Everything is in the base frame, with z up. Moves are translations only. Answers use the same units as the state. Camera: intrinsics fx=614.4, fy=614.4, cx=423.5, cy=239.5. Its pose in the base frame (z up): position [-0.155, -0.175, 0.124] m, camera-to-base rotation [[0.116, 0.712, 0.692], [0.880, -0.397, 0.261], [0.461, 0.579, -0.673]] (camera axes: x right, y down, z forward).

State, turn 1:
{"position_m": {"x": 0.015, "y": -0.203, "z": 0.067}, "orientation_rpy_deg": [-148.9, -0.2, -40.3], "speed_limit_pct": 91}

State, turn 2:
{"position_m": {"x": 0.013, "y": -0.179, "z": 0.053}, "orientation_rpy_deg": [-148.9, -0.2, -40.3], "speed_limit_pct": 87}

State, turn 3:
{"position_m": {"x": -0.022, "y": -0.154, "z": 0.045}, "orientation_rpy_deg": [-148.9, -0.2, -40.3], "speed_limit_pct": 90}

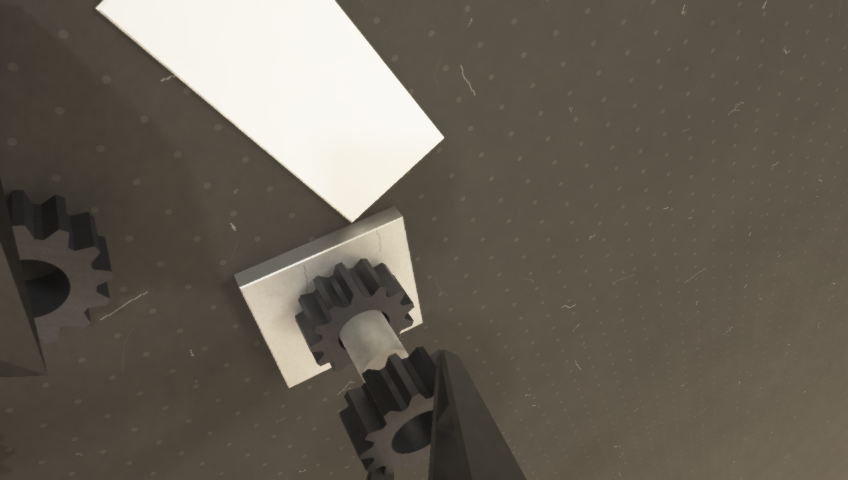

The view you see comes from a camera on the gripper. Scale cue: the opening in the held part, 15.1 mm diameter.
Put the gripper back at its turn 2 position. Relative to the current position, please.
{"x": 0.035, "y": -0.025, "z": 0.008}
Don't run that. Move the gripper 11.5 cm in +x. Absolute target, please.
{"x": 0.093, "y": -0.154, "z": 0.045}
